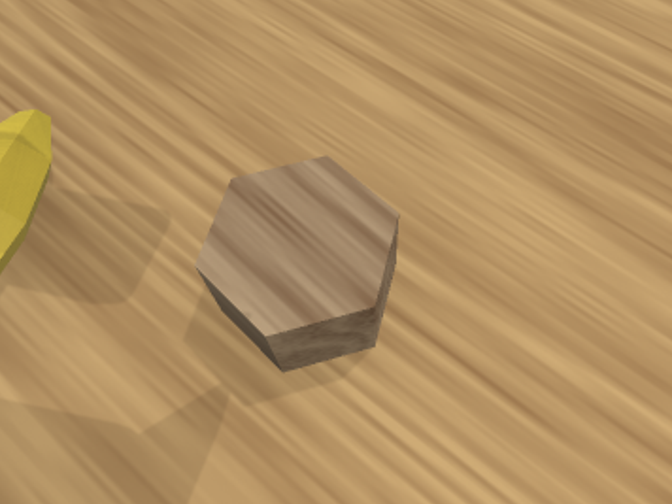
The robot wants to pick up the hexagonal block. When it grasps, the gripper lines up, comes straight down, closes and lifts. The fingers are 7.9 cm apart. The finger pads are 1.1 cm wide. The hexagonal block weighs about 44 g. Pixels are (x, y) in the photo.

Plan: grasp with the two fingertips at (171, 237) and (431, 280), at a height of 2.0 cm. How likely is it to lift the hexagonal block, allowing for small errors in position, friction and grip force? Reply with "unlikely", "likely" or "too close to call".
likely
